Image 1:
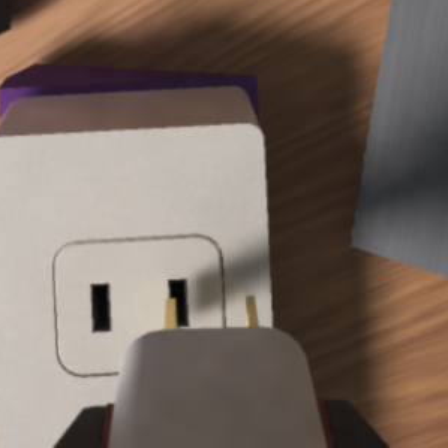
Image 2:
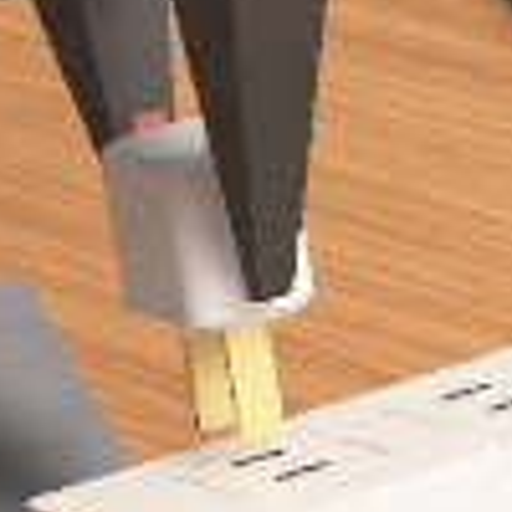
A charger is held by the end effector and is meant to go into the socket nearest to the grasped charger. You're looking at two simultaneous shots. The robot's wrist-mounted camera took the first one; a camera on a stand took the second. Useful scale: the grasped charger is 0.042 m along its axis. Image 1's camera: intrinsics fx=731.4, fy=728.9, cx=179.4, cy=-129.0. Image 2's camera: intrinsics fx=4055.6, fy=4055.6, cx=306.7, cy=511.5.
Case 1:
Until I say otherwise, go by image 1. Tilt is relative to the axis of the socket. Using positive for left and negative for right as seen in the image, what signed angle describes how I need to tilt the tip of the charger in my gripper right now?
2°
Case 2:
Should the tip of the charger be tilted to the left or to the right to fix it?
The tip should be tilted to the left.
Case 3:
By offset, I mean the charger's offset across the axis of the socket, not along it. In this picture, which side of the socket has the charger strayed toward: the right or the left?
It has strayed toward the right.
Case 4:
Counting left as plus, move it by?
11 mm
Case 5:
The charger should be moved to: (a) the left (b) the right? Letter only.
a
